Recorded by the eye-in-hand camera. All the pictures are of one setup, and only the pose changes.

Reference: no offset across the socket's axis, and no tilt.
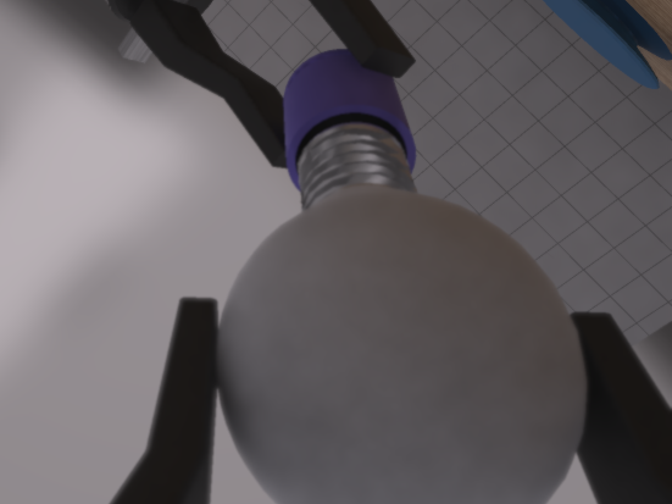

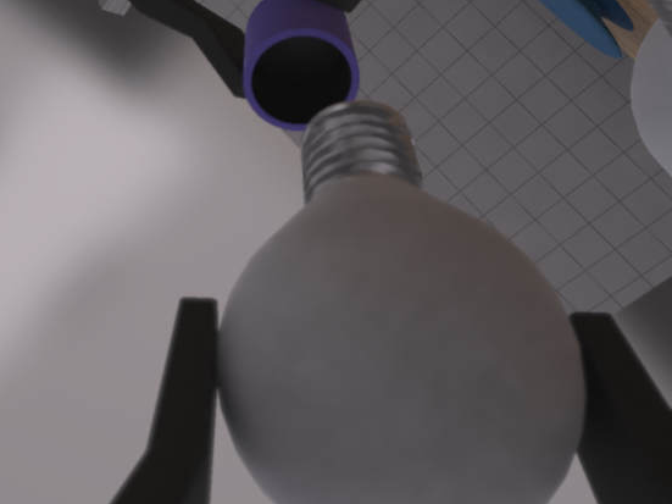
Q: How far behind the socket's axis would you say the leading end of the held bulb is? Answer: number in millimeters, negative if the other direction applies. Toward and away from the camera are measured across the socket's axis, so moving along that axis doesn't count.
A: 3
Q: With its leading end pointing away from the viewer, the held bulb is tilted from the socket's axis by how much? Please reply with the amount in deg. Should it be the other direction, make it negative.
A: -8
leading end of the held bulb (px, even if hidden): (355, 140)

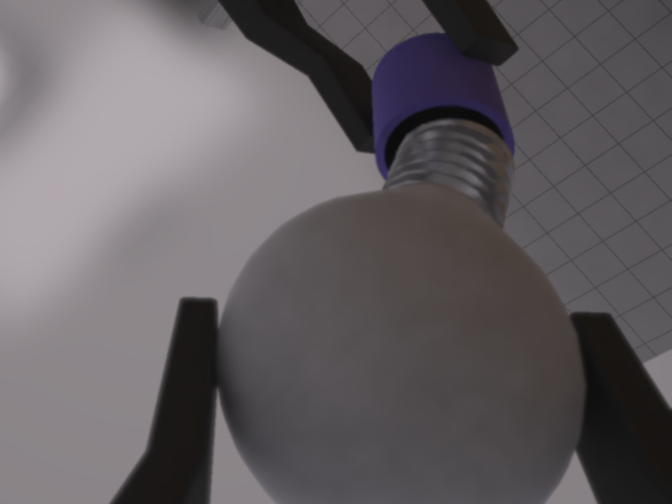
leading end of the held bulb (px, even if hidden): (456, 163)

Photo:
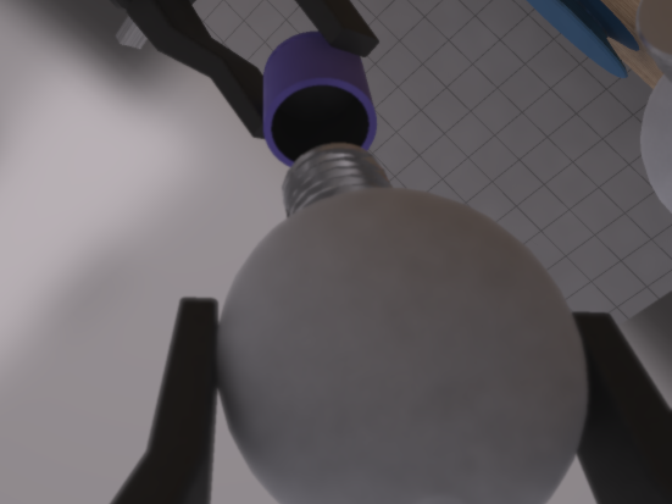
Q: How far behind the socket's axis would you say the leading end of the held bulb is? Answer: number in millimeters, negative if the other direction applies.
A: 1
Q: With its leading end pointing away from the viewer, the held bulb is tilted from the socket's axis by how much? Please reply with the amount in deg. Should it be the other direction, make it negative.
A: 6
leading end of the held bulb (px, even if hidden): (333, 187)

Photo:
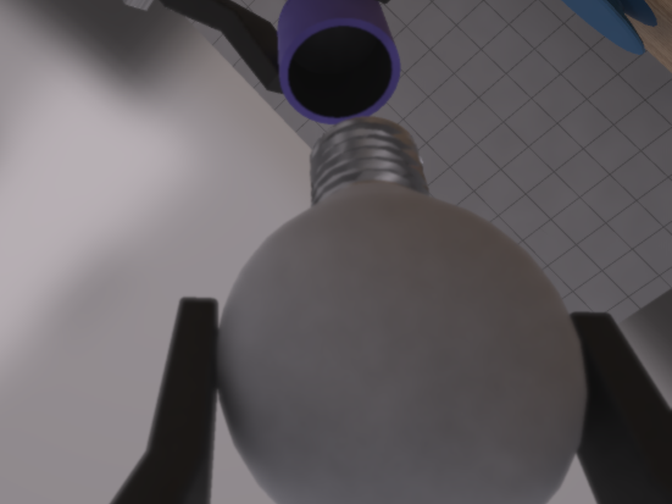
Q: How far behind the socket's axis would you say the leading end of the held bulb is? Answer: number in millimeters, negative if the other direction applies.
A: 11
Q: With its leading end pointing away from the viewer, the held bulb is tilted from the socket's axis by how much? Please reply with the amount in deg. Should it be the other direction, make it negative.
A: -2
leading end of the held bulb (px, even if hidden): (364, 158)

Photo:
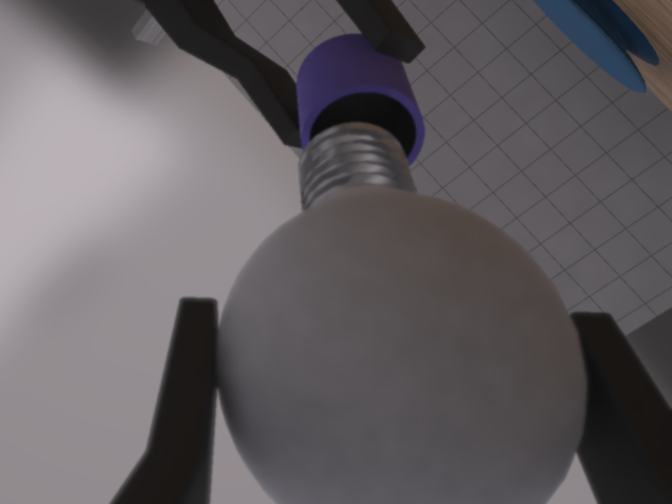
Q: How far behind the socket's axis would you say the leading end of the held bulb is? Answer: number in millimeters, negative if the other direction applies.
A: -1
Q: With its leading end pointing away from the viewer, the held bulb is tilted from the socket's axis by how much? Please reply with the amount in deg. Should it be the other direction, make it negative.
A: 0
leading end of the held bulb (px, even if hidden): (351, 165)

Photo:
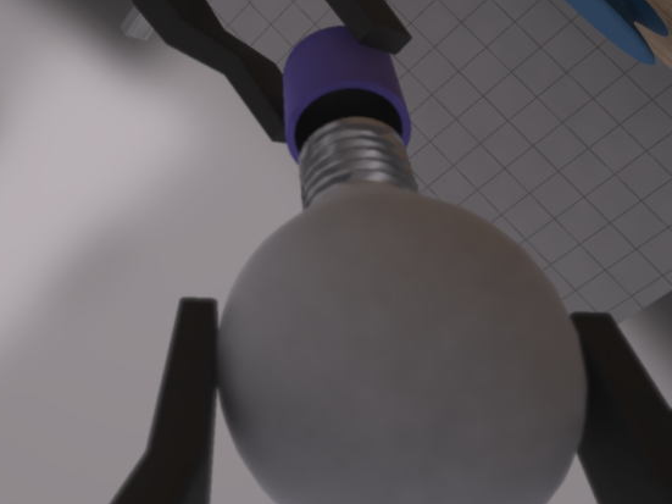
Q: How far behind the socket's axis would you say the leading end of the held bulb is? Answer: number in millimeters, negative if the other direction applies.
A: 0
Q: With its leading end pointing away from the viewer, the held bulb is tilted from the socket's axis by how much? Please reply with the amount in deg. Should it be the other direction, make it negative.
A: 0
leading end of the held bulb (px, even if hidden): (352, 159)
